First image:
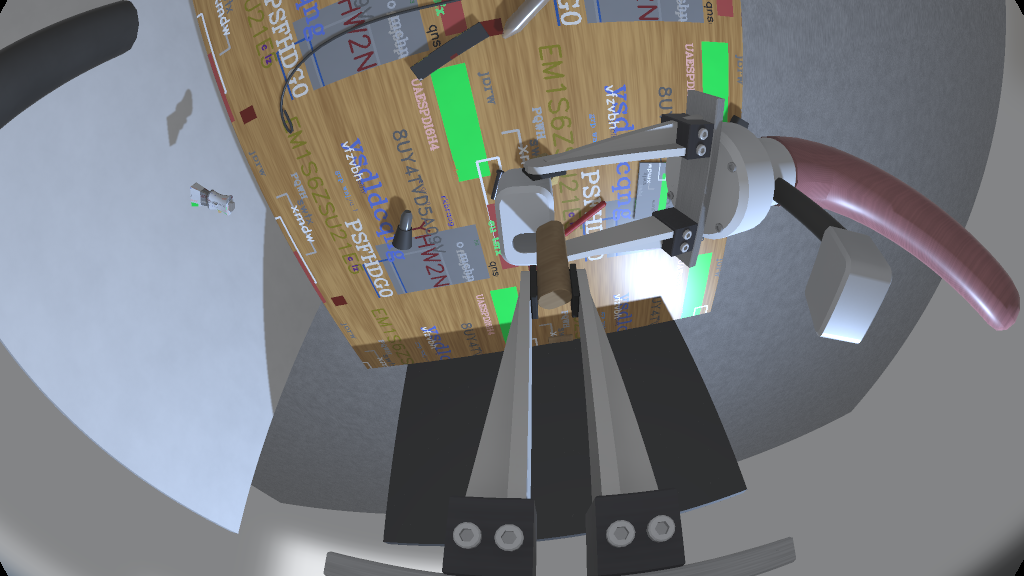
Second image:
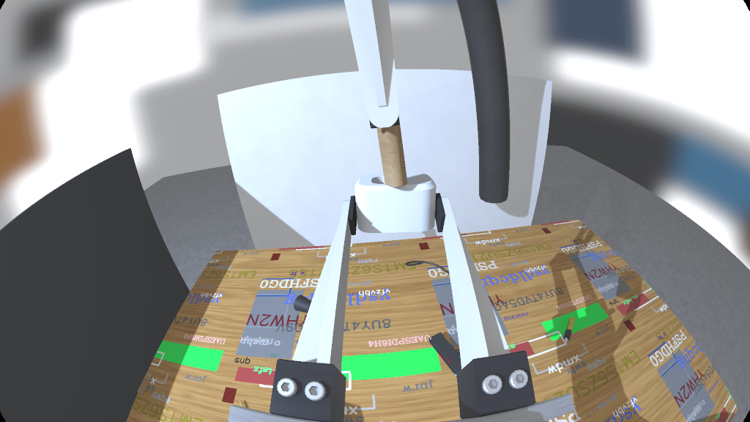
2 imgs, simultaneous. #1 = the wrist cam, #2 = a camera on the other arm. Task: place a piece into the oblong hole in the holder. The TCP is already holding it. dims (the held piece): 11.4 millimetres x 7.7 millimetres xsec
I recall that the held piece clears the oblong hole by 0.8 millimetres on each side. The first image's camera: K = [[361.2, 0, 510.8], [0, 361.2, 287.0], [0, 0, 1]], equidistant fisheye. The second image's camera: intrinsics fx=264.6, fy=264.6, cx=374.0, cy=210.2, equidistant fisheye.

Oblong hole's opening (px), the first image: [528, 243]
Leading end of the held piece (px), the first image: [549, 230]
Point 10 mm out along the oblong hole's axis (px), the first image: [527, 257]
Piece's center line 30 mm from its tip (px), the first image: [553, 283]
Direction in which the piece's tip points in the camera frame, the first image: [0.04, -0.71, 0.70]
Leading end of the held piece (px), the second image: [396, 183]
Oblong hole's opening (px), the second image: [382, 179]
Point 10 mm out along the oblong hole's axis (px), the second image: [381, 158]
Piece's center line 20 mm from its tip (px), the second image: [389, 137]
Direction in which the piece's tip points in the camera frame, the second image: [0.15, 0.91, 0.37]
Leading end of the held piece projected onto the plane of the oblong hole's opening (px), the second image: [396, 184]
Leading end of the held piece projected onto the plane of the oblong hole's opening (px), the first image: [549, 229]
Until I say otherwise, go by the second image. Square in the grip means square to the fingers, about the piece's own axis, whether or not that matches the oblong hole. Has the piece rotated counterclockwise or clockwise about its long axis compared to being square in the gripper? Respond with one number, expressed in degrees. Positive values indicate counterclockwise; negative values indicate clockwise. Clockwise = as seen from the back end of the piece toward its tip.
28.5
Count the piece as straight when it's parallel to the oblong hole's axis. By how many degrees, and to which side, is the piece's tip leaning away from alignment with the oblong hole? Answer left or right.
5.8 degrees, right
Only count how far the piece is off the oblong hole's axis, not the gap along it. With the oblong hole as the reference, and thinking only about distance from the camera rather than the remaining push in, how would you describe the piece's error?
Closer to the camera than the target
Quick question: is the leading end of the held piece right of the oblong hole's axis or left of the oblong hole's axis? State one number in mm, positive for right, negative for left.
6.1
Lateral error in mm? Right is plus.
6.1 mm
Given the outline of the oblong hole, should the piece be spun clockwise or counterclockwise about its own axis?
Clockwise
